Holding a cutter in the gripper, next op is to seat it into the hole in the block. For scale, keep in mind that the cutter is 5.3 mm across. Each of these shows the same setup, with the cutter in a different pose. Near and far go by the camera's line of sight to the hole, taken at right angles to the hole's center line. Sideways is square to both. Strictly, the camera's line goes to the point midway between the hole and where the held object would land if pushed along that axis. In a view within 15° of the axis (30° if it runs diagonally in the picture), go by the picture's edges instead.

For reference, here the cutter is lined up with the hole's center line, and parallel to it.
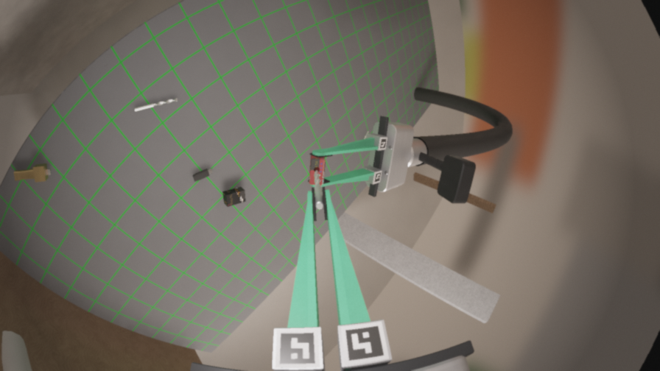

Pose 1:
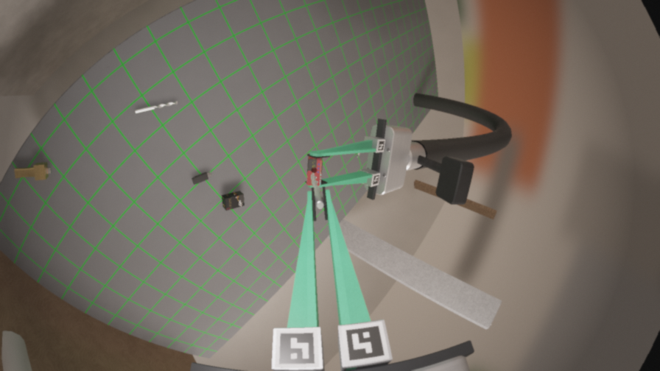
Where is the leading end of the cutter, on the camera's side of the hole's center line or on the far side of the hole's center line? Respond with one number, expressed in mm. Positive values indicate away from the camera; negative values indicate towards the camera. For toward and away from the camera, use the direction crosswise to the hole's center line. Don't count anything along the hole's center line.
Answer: 1.9

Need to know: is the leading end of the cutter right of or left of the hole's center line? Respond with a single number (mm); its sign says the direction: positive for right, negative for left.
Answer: -0.9
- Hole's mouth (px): x=314, y=170
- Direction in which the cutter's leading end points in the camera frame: [-0.09, -0.33, 0.94]

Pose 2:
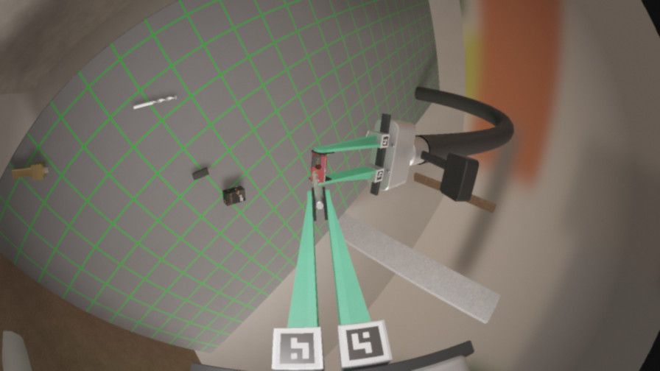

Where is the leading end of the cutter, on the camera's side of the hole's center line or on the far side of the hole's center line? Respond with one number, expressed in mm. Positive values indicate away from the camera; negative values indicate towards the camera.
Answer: 3.8

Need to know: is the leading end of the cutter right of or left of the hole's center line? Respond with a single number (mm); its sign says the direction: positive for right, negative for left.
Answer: -3.5
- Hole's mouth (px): x=318, y=166
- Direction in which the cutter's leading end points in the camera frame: [-0.07, -0.36, 0.93]

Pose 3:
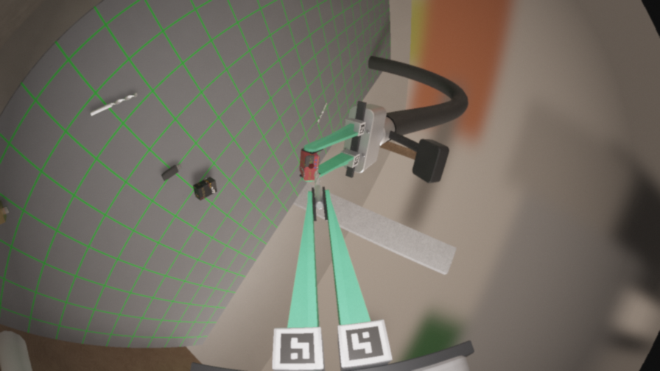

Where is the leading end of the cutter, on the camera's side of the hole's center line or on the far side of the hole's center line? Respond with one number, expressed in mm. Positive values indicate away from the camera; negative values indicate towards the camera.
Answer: 2.0

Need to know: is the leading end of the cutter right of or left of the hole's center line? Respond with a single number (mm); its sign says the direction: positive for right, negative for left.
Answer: 1.3
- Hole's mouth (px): x=311, y=166
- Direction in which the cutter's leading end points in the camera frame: [-0.03, -0.36, 0.93]

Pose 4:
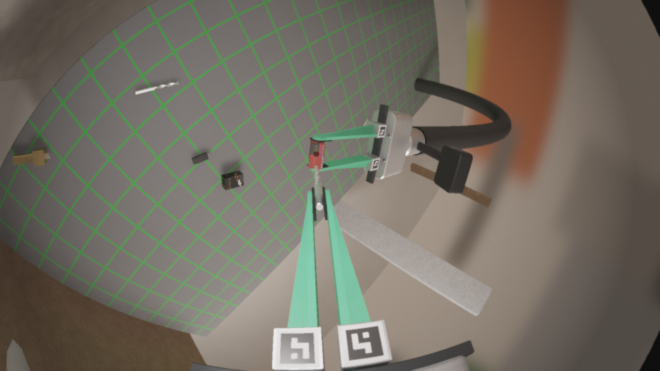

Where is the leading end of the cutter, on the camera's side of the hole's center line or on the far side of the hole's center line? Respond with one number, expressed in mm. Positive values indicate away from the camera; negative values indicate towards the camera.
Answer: 7.6

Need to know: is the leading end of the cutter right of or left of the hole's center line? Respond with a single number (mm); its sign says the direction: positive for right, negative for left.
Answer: -0.6
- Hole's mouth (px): x=316, y=154
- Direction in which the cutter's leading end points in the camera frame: [-0.04, -0.44, 0.90]

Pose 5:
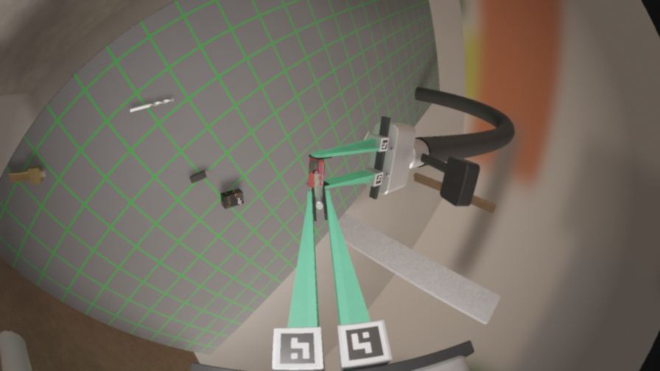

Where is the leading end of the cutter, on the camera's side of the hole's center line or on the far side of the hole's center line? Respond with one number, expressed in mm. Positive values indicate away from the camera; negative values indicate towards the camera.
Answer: 0.6

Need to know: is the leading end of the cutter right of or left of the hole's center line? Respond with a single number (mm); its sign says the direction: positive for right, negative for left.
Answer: 1.0
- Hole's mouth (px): x=315, y=172
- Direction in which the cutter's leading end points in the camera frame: [-0.03, -0.36, 0.93]

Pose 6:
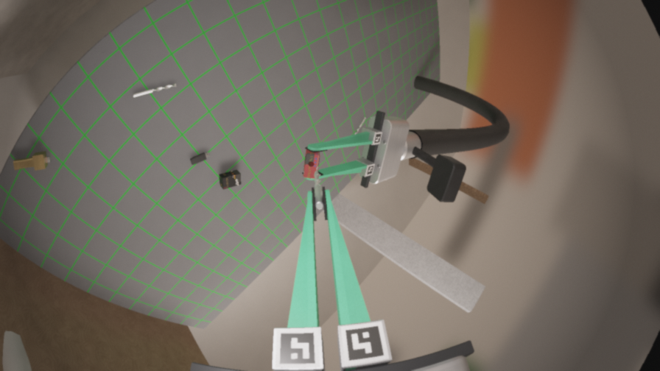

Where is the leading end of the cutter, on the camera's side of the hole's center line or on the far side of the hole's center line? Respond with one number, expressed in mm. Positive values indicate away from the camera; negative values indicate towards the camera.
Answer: 0.7

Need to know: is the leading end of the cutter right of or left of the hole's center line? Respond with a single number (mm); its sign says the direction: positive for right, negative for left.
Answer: 5.2
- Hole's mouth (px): x=311, y=164
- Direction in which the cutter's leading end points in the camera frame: [-0.03, -0.36, 0.93]

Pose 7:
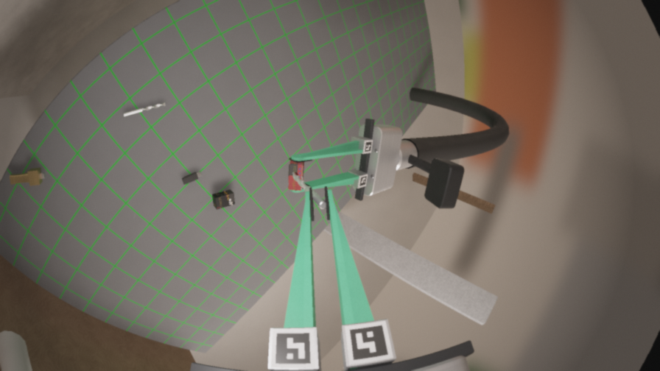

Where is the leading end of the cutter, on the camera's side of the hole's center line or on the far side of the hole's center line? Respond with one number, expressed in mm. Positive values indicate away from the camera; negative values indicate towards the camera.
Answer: -3.1

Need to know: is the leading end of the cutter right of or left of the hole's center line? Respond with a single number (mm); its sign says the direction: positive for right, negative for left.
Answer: -1.1
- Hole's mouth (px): x=295, y=174
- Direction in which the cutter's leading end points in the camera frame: [-0.38, -0.33, 0.86]
